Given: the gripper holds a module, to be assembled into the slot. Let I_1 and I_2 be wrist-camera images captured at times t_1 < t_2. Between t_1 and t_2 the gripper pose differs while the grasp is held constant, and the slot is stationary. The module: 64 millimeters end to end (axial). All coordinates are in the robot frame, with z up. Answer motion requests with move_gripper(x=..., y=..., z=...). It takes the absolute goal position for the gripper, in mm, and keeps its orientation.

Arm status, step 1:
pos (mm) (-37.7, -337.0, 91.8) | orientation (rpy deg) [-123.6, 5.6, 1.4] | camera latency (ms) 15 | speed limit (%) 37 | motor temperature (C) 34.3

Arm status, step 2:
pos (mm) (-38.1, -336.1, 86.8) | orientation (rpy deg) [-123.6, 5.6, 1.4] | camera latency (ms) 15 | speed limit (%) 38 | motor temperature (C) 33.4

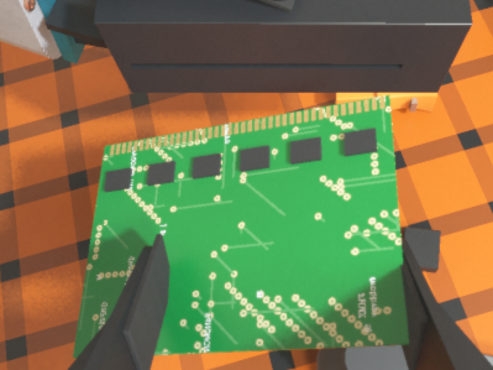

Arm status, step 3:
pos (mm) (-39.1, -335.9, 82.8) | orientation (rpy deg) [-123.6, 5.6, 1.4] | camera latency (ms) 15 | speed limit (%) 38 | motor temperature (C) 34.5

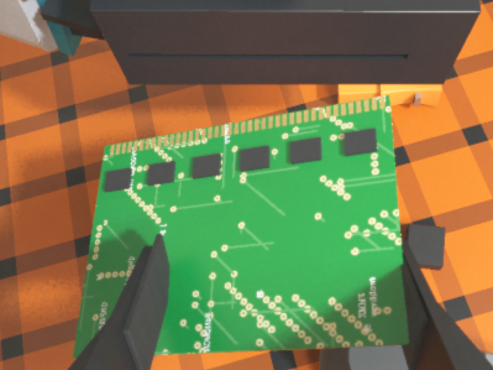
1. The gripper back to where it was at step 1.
move_gripper(x=-37.7, y=-337.0, z=91.8)
